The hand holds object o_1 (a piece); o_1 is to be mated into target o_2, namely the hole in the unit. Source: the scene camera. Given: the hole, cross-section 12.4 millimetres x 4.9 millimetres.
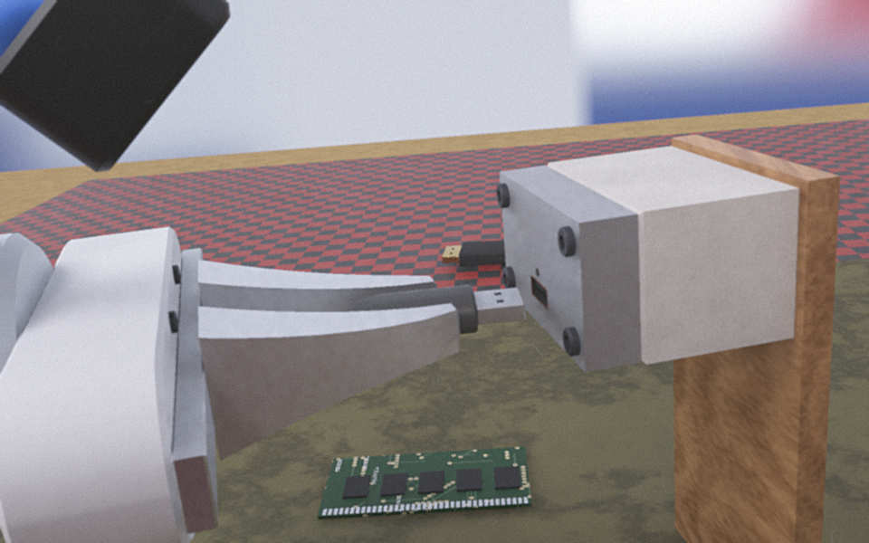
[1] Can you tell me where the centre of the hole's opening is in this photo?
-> (539, 291)
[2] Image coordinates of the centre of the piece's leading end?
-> (521, 303)
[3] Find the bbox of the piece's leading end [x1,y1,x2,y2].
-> [518, 287, 525, 320]
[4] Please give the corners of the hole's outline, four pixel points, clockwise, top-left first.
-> (530, 275), (546, 290), (547, 308), (532, 293)
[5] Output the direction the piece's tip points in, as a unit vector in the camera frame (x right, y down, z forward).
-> [0.99, -0.10, 0.01]
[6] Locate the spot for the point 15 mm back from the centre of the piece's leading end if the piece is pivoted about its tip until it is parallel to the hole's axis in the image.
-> (464, 312)
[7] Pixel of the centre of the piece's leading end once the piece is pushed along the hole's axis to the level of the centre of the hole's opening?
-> (538, 300)
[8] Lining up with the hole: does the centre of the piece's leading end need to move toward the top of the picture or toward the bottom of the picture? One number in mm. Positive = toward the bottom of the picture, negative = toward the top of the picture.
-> -2.2
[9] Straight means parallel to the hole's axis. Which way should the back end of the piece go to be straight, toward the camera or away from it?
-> Toward the camera, by 9.1°.
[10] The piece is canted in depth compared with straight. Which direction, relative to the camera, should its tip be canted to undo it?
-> Away from the camera
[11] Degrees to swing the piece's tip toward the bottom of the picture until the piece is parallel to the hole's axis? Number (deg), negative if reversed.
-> -3.5
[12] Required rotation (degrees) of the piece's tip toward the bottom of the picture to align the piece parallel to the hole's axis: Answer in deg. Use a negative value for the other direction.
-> -3.5
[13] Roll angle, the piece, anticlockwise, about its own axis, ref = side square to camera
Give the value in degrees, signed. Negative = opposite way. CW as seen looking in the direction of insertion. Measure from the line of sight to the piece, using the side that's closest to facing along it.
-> -21.9
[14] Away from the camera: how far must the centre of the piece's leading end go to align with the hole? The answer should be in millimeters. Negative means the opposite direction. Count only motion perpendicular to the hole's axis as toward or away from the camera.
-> -2.4
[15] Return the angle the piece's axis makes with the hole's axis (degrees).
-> 9.7 degrees
